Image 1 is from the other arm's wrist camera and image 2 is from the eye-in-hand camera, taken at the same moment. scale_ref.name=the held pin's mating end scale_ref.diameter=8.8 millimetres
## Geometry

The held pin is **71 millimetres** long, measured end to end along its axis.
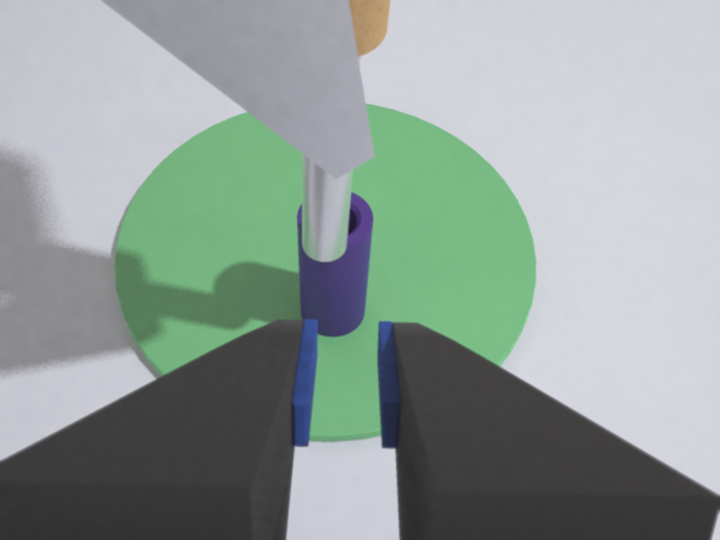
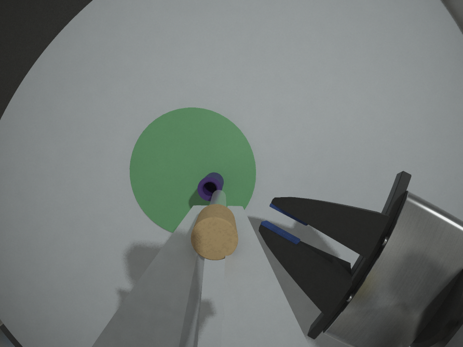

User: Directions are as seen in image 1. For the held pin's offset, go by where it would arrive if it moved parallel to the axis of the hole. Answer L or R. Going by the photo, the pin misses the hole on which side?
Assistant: L
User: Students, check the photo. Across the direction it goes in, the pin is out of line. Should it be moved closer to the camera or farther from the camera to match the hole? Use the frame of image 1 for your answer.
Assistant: Farther
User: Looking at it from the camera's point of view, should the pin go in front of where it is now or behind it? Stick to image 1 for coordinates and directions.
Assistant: behind
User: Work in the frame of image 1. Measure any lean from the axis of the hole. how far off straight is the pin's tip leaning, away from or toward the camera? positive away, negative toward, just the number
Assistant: +2°
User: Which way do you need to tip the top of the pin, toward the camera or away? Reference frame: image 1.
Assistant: away
